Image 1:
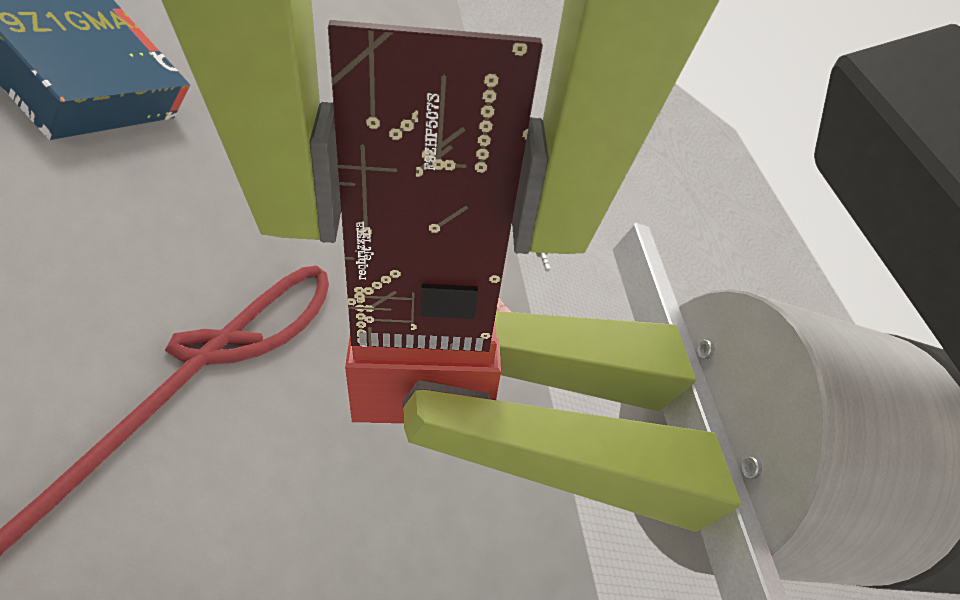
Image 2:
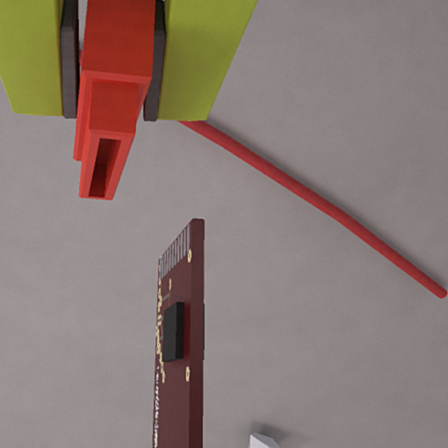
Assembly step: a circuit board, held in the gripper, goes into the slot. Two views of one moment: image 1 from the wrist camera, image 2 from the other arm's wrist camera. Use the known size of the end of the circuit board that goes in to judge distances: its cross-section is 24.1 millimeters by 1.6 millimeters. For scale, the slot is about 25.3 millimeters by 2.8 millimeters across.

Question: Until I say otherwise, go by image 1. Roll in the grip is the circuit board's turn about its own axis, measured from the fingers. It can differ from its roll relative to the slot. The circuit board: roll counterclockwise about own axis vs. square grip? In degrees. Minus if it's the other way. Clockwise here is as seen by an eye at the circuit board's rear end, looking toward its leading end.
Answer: 0

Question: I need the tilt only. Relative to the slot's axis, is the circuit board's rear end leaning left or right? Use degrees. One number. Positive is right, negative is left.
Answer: +1

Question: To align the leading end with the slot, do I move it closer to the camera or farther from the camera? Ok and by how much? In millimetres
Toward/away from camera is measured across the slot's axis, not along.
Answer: farther, 11.7 mm

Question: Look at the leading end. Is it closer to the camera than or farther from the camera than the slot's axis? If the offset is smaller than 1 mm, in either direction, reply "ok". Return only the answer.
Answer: closer

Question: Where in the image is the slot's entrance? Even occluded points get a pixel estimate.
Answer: (425, 328)

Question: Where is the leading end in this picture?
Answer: (420, 345)

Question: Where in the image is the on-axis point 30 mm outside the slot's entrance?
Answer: (427, 212)

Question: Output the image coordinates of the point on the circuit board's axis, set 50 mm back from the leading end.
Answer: (434, 89)

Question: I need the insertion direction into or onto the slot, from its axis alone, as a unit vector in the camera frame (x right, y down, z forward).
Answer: [-0.08, 0.67, 0.74]

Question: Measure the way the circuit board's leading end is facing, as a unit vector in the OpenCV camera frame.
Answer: [-0.10, 0.67, 0.74]

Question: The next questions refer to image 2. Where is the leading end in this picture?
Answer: (178, 241)

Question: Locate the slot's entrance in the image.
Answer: (102, 172)

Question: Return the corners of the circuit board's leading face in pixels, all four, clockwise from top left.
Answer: (192, 217), (204, 218), (168, 259), (158, 258)

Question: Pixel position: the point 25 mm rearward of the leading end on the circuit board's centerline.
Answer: (174, 428)

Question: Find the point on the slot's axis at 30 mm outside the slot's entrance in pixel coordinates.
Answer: (87, 388)

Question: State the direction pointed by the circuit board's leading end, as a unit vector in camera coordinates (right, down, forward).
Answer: [0.05, -0.94, 0.34]

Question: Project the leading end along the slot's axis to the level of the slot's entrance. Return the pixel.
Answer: (180, 180)

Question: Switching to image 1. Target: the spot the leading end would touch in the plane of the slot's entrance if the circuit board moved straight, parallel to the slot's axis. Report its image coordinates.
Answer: (420, 376)

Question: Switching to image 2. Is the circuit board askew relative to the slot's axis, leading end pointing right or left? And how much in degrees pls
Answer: 0°
